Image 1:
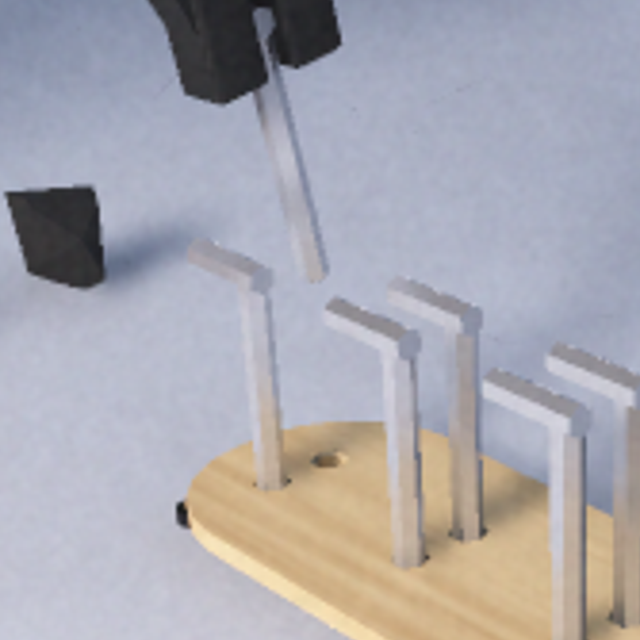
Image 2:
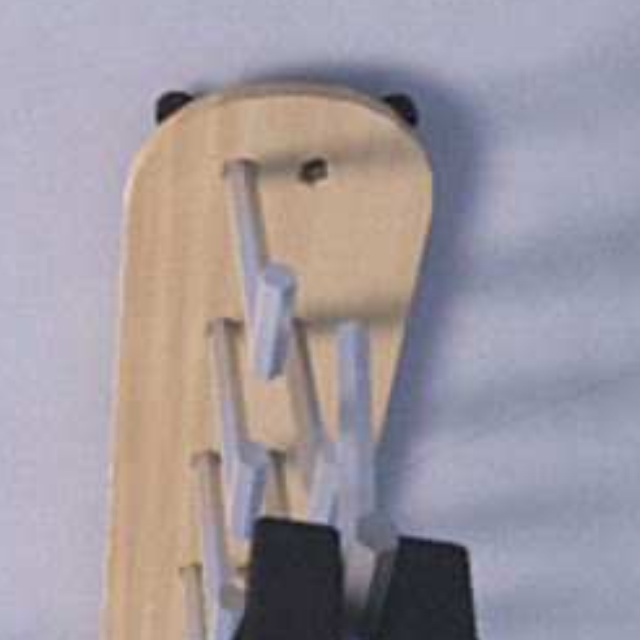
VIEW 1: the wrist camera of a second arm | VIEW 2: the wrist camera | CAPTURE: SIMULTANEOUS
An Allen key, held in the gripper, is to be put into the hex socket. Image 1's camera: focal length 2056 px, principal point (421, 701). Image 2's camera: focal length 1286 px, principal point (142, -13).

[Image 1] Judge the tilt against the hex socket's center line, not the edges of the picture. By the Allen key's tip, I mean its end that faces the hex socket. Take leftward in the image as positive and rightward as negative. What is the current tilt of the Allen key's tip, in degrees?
-9°
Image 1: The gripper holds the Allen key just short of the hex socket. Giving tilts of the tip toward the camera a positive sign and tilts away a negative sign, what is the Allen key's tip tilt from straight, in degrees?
-4°
